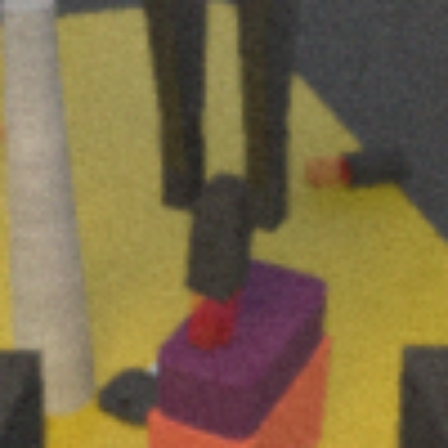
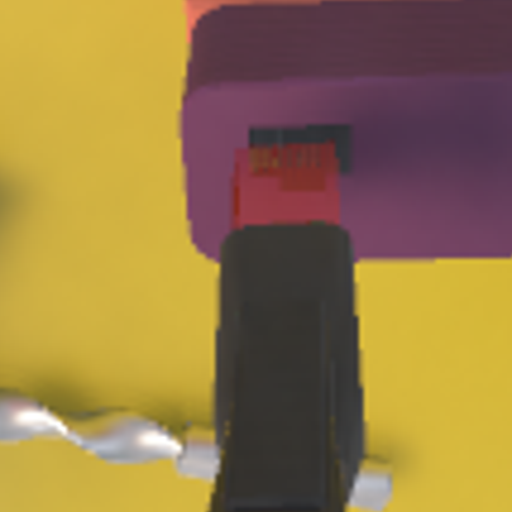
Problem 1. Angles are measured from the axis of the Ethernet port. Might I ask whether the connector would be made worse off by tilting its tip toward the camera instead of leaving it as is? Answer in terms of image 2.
Yes
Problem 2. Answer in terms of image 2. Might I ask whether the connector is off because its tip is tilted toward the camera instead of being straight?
Yes
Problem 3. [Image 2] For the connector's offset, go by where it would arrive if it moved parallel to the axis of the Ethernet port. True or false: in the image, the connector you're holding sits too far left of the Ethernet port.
True
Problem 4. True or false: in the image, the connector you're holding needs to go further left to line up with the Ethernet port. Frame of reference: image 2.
False
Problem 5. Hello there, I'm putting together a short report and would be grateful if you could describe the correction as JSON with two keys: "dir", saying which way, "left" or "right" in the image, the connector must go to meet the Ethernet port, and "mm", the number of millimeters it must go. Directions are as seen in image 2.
{"dir": "right", "mm": 1.6}
